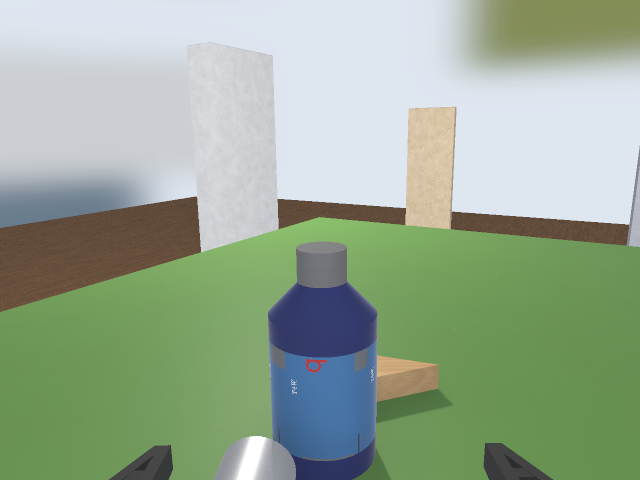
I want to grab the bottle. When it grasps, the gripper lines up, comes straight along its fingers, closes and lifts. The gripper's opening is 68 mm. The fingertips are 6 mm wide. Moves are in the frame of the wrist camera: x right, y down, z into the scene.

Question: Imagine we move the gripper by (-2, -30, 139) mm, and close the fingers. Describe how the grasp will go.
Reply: The fingers miss it, and close on air.

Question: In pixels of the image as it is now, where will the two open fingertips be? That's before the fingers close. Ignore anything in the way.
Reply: (253, 273) and (386, 272)

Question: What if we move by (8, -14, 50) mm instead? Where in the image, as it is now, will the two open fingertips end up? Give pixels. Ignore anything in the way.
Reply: (244, 345) and (455, 343)

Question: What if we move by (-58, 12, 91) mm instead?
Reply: (99, 384) and (264, 383)
